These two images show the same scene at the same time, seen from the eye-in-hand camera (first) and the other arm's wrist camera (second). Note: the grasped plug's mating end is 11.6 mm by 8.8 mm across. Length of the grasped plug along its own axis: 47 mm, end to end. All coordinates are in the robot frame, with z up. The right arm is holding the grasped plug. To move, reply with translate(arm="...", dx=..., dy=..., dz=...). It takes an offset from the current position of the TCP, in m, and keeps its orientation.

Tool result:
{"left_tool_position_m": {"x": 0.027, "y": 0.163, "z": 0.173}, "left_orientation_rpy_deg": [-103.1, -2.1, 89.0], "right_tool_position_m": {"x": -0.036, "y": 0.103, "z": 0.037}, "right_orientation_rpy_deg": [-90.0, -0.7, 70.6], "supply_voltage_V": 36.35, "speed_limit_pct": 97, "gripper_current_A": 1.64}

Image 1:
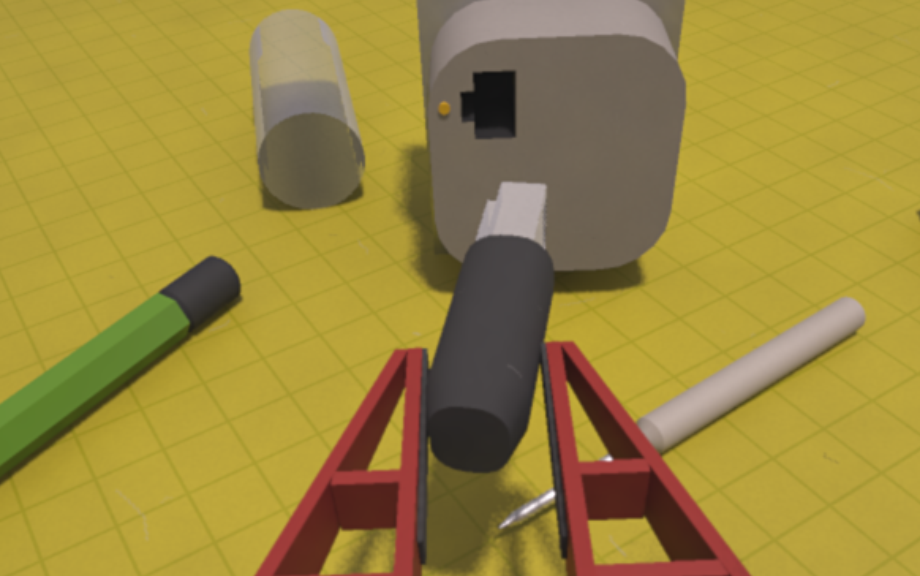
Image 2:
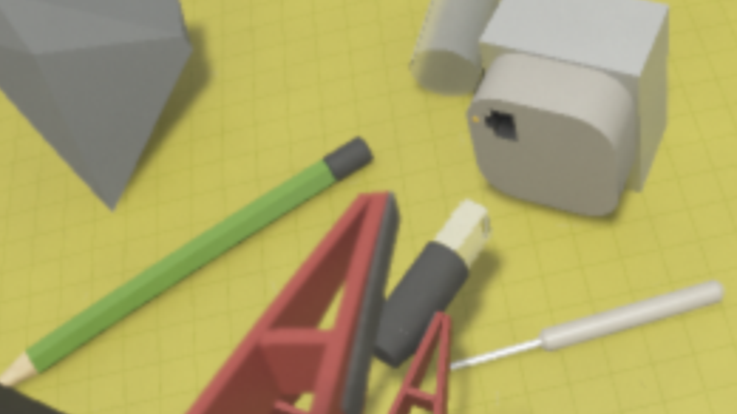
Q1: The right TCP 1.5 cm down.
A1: translate(arm="right", dx=0.000, dy=0.000, dz=-0.015)
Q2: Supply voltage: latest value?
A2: 36.35 V
